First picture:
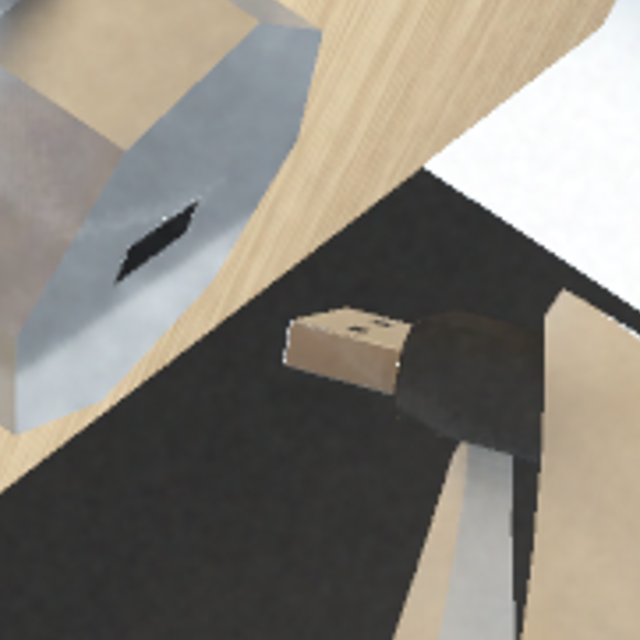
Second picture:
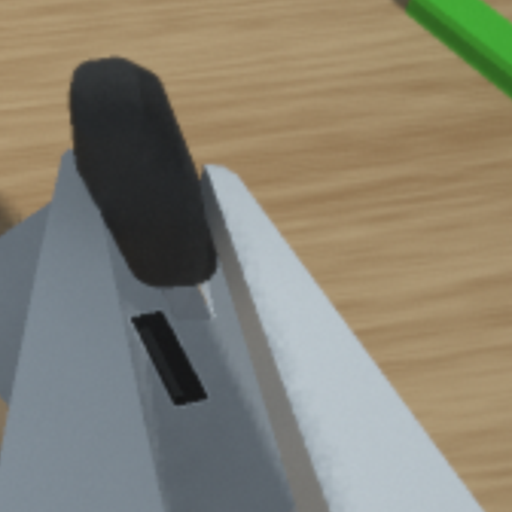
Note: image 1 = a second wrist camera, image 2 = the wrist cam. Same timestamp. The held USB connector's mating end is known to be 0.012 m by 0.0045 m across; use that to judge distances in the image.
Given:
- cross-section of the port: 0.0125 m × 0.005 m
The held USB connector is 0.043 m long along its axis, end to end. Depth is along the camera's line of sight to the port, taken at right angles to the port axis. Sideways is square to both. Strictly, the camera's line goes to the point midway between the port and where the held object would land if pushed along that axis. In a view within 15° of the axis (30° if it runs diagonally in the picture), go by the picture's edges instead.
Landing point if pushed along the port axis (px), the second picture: (162, 345)
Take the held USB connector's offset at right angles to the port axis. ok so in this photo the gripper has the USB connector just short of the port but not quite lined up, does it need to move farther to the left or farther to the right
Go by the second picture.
farther to the right
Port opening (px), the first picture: (158, 239)
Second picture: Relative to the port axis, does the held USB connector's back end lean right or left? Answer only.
Left
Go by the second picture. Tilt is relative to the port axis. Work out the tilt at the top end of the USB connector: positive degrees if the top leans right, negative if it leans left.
-16°
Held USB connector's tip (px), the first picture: (314, 335)
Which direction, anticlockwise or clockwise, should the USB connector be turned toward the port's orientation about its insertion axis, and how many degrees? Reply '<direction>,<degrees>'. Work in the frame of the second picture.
anticlockwise,20
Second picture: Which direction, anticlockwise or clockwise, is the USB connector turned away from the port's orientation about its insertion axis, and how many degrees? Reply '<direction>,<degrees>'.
clockwise,20
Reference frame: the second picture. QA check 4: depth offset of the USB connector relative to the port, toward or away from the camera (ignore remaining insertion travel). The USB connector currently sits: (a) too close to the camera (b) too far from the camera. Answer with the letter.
b
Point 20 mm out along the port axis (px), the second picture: (196, 275)
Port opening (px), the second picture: (168, 357)
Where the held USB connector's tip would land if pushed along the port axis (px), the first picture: (166, 233)
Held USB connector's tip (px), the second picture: (187, 272)
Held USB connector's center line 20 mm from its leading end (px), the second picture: (153, 199)
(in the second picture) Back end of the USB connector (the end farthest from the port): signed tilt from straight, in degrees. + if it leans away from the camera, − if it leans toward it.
-17°
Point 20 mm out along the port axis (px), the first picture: (322, 353)
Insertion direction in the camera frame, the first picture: [-0.83, -0.55, 0.13]
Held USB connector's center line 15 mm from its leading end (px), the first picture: (453, 372)
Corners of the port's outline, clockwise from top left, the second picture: (129, 317), (162, 310), (209, 399), (174, 407)
